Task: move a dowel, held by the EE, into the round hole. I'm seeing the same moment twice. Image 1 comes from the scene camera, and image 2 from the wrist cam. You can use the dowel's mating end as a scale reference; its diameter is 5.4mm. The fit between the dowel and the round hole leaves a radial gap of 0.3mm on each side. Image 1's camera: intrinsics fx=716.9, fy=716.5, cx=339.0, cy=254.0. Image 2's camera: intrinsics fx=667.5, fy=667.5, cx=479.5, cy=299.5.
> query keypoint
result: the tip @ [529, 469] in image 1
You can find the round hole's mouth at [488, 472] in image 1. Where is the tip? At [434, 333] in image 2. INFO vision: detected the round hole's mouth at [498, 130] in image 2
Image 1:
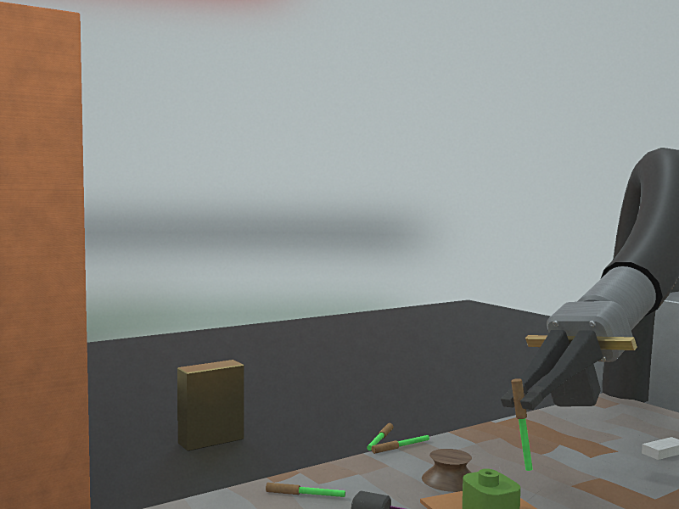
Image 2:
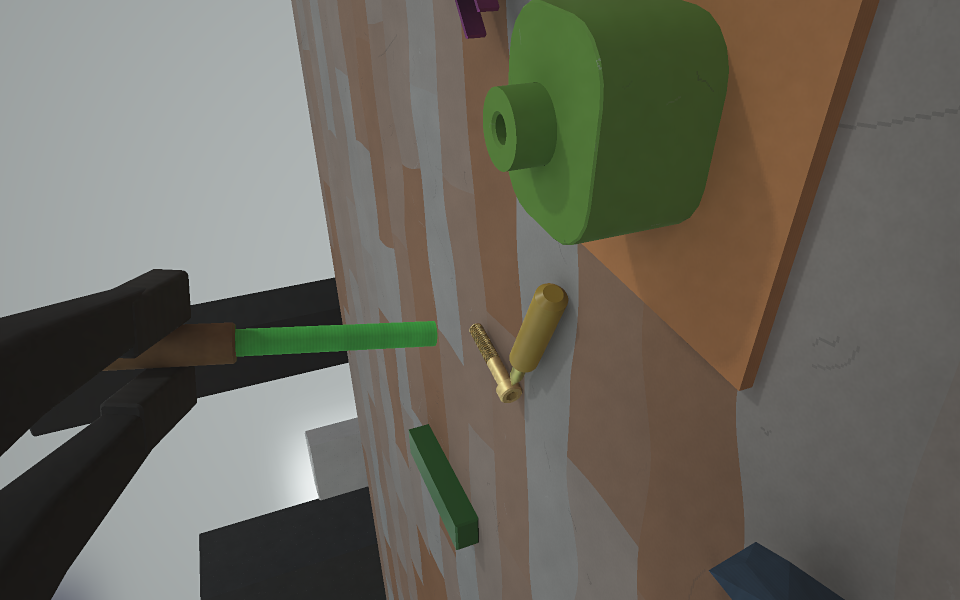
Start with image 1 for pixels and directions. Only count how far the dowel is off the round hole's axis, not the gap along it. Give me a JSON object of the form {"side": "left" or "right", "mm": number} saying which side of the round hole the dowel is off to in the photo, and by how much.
{"side": "right", "mm": 30}
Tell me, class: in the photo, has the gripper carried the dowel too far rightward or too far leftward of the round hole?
It has carried it too far rightward.
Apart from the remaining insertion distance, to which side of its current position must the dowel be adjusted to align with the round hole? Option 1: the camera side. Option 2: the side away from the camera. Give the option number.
2
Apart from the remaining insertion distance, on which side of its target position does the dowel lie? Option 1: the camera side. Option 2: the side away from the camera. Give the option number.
1
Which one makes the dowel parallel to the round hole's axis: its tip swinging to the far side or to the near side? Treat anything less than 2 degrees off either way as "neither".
neither
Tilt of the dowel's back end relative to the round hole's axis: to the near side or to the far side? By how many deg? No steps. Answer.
2 degrees to the far side
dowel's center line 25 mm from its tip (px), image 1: [524, 437]
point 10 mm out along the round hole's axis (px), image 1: [489, 460]
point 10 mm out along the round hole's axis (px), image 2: [450, 136]
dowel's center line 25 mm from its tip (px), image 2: [314, 339]
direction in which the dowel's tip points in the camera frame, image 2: [0.95, -0.03, 0.30]
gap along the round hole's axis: 17 mm
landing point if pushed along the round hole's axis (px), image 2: [507, 316]
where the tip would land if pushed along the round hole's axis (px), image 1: [528, 491]
